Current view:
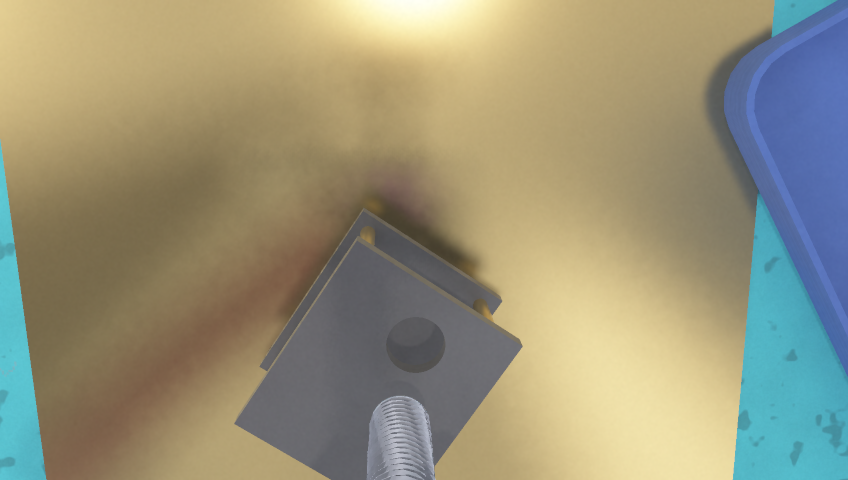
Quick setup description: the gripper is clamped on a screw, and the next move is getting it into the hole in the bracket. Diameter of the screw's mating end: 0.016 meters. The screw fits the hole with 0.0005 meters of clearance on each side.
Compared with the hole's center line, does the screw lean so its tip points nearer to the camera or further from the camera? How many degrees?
further, 2°
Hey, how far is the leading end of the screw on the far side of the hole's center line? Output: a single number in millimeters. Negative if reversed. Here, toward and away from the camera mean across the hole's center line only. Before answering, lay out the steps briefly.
Tip at (399, 421), hole at (415, 345)
Gap along the axis ≈ 19.8 mm
Pushed straight in, it lands at (399, 390)
Its miss has a component of 44.7 px further from the camera
Scale that way ≈ 3.25 px/mm
Offset = 44.7 / 3.25 = 13.8 mm
Final answer: 13.8
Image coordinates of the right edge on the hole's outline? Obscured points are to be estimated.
(445, 343)
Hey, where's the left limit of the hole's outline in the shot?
(386, 346)
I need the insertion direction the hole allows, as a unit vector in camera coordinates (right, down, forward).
[-0.04, -0.23, 0.97]
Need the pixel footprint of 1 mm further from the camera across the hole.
3.3
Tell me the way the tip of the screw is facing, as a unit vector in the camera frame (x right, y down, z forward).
[-0.04, -0.19, 0.98]
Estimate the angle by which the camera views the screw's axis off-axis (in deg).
24°
